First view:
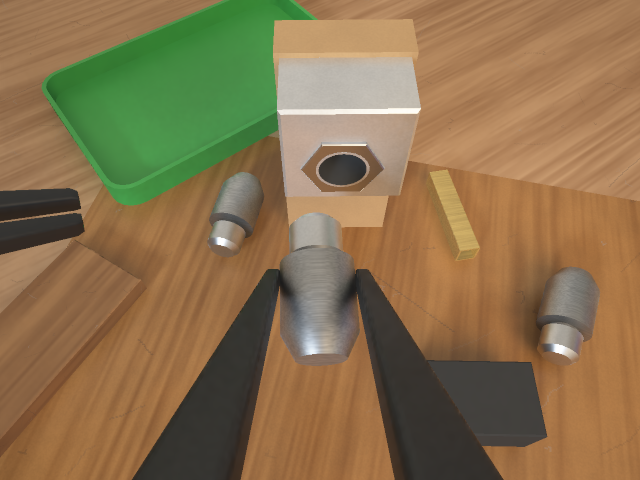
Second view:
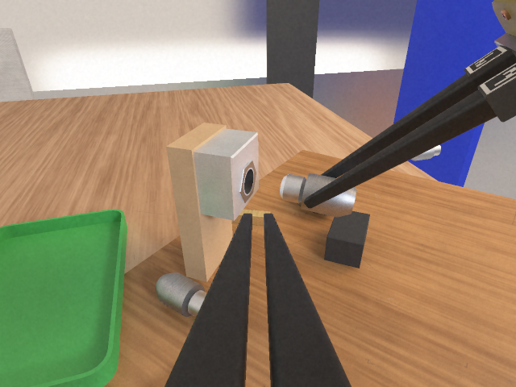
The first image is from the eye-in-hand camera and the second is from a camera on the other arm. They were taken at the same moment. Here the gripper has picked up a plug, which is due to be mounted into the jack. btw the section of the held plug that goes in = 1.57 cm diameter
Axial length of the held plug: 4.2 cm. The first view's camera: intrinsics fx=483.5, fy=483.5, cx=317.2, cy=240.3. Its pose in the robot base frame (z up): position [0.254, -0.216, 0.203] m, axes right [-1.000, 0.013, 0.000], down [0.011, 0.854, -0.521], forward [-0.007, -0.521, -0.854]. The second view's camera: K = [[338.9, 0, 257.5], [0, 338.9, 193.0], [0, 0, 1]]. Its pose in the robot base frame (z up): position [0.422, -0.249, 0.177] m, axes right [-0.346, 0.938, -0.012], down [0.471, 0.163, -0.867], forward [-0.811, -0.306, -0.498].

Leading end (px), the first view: x=315, y=221
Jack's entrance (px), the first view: x=342, y=170
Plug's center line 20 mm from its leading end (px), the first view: x=317, y=283
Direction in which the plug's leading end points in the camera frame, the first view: [-0.04, -0.89, 0.45]
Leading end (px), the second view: x=282, y=185
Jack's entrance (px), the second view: x=249, y=181
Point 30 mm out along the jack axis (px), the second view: x=294, y=189
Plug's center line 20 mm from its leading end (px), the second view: x=315, y=193
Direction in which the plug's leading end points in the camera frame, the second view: [-0.95, -0.22, 0.24]
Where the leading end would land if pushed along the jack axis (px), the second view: x=242, y=179
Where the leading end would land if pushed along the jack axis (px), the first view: x=314, y=158

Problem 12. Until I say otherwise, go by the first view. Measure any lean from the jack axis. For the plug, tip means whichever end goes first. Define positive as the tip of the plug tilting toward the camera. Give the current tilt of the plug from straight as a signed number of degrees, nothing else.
5

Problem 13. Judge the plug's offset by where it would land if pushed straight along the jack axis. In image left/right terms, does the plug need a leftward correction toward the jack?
No

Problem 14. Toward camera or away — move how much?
6.7 mm away from the camera.

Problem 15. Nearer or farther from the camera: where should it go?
farther

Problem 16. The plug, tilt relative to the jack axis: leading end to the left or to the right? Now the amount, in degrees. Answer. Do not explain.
2° left

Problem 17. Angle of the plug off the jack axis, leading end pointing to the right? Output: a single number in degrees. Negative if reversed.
-2

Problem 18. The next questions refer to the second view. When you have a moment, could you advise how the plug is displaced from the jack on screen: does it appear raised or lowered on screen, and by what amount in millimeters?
Raised, 0.7 mm

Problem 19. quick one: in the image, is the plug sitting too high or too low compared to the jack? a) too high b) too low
a
